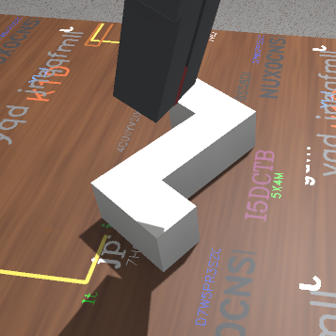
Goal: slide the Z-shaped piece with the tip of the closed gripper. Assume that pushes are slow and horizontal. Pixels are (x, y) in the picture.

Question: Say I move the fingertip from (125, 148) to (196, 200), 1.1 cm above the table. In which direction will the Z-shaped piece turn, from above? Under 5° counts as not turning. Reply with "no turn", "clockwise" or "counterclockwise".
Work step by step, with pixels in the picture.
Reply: In the picture, it goes mostly right.
The center of mass is at (182, 162).
The push's line passes below the center of mass.
Pushing right, below the center of mass, turns it counterclockwise.
Answer: counterclockwise
